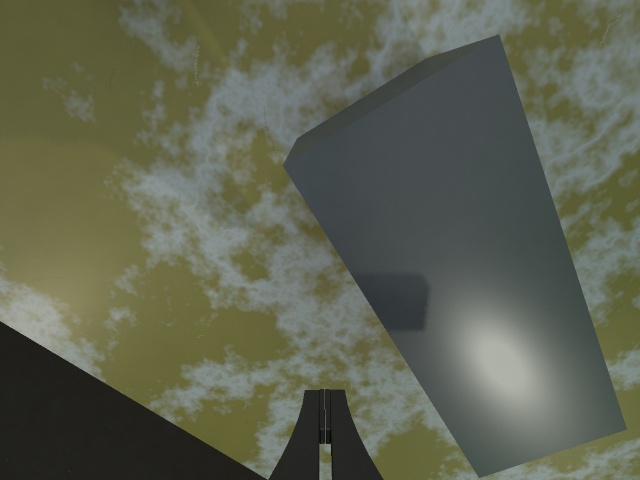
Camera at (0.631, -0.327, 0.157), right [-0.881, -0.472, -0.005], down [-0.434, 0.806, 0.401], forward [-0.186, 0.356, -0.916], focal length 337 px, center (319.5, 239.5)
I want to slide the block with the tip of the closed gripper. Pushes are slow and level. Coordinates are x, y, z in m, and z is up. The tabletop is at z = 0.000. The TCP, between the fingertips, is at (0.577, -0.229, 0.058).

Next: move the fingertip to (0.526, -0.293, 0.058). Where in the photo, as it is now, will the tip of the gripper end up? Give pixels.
(530, 332)

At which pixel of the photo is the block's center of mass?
(453, 276)

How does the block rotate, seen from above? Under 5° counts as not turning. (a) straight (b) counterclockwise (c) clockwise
b

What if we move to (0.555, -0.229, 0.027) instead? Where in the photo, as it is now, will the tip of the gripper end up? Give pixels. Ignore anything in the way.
(363, 360)

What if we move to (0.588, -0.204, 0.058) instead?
(273, 424)

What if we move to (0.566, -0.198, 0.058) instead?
(312, 449)
